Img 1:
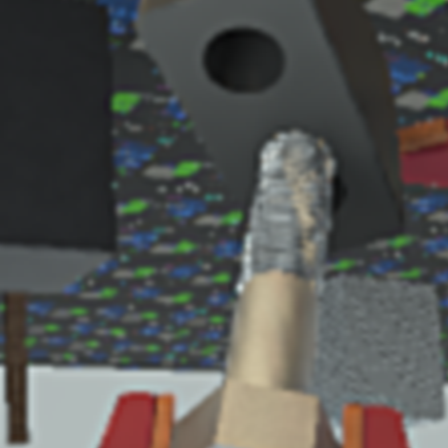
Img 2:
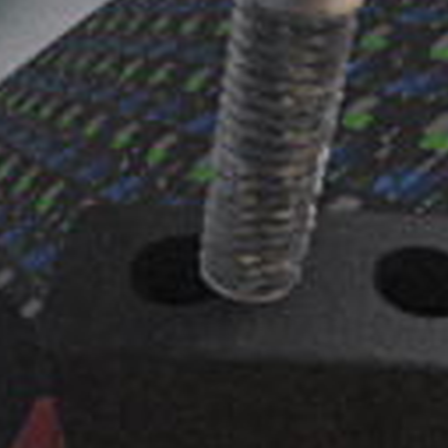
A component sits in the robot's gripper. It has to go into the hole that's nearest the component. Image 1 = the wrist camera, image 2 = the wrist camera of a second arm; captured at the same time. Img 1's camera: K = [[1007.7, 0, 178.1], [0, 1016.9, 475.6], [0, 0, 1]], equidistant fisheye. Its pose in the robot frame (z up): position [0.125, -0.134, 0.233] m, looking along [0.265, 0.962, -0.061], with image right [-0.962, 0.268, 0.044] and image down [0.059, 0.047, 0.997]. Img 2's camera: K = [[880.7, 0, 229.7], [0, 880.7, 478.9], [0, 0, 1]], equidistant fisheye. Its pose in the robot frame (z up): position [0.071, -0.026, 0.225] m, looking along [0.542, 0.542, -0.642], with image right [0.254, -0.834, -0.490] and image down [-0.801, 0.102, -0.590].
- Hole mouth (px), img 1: (308, 192)
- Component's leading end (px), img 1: (297, 160)
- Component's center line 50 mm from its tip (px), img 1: (269, 373)
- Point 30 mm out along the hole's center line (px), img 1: (307, 324)
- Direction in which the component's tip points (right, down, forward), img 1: [0.16, -0.77, 0.61]
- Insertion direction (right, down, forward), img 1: [0.09, -0.85, 0.52]
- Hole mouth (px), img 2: (181, 268)
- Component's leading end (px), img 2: (249, 271)
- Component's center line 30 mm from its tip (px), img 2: (289, 46)
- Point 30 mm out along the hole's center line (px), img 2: (164, 46)
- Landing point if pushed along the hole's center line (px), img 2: (249, 276)
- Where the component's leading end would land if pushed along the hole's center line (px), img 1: (297, 156)
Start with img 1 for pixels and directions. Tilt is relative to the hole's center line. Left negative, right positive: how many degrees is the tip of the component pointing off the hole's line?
3°
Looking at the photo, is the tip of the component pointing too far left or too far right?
It's pointing too far right.
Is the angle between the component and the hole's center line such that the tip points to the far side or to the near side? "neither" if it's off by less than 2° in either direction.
Far side
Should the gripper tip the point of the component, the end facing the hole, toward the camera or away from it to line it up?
Toward the camera
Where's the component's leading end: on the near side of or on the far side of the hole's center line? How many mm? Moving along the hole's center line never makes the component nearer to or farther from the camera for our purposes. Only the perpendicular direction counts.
Near side, 7.9 mm
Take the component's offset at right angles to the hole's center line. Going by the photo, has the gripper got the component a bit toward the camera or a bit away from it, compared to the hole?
A bit toward the camera, 7.9 mm.
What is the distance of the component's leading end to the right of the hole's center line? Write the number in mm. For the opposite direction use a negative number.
-1.9
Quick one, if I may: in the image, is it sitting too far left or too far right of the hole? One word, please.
left
